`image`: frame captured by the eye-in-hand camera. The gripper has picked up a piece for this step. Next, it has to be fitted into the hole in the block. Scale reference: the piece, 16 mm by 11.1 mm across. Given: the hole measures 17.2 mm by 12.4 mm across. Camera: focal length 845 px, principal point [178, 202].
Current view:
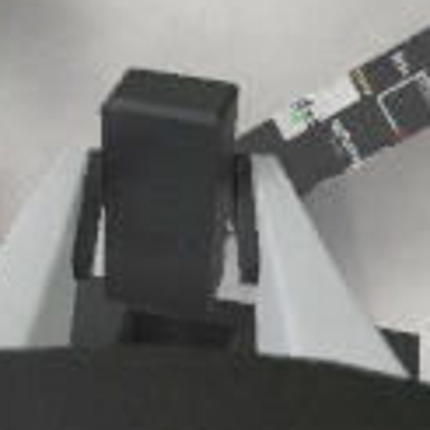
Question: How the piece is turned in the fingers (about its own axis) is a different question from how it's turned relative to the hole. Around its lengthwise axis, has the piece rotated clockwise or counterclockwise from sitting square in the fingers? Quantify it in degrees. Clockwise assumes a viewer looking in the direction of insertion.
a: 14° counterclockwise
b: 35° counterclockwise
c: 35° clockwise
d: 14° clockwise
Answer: d

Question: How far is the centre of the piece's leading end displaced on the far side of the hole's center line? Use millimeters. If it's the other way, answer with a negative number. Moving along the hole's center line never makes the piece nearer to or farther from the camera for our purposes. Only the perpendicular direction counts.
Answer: 3.0

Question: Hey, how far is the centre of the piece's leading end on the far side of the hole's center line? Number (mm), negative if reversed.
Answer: 3.0

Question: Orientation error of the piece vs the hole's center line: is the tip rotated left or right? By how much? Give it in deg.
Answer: 0°

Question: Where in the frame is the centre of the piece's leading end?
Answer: [165, 291]

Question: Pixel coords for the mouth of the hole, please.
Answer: [173, 341]

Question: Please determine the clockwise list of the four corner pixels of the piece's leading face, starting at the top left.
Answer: [131, 265], [215, 282], [201, 320], [113, 301]

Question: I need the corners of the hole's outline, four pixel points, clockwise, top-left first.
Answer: [131, 306], [234, 326], [219, 380], [109, 358]

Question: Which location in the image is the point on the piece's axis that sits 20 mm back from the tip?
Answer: [168, 185]

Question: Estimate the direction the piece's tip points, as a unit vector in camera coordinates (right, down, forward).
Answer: [-0.04, 0.82, 0.58]

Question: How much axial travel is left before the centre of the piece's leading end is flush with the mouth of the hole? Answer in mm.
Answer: 7.7 mm

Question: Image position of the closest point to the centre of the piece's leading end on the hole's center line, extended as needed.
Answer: [175, 304]

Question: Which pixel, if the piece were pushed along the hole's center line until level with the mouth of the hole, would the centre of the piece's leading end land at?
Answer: [163, 328]
